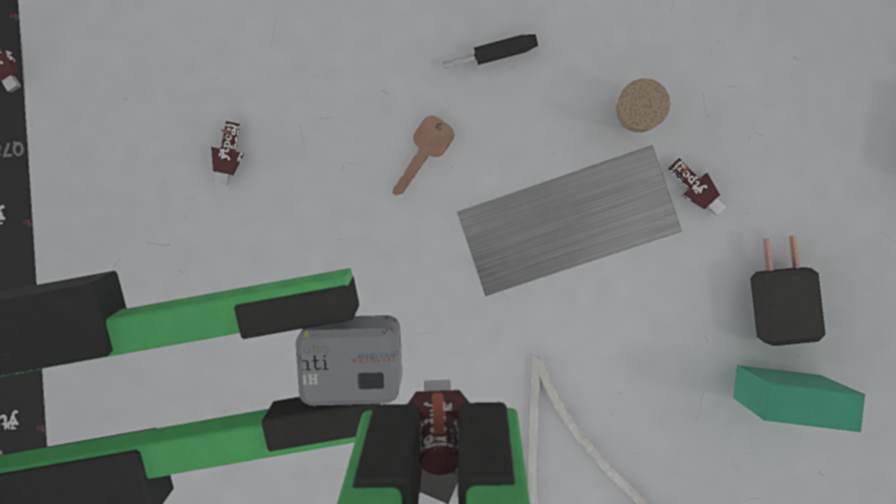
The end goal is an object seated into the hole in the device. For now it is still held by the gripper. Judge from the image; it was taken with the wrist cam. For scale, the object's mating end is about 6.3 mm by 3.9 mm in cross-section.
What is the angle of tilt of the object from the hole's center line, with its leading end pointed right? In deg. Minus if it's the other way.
-3.2

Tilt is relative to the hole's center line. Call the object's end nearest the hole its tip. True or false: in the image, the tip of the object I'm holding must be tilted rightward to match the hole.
True

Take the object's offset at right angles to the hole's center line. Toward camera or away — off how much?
11 mm toward the camera.

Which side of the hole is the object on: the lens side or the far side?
the lens side

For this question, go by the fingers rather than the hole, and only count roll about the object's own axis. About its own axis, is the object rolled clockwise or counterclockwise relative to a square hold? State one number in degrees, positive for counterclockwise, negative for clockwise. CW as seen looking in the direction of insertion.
-0.2

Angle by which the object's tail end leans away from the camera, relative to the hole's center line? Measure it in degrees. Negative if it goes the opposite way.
5.7

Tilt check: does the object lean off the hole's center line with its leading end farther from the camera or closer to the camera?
Closer

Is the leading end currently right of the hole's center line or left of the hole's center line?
Right

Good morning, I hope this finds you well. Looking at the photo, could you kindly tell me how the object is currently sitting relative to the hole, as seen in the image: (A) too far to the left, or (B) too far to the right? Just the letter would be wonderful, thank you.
B

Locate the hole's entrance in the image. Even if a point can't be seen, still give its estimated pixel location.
(370, 380)

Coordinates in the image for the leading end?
(437, 386)

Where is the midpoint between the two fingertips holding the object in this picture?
(440, 438)

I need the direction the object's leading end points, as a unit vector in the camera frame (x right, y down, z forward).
[-0.03, -0.28, 0.96]

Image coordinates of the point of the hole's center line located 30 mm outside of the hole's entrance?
(357, 423)

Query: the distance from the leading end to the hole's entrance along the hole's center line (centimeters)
2.7

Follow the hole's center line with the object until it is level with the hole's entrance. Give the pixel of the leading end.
(439, 353)

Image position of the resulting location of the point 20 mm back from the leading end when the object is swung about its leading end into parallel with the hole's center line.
(435, 418)

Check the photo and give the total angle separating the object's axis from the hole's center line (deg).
6.5
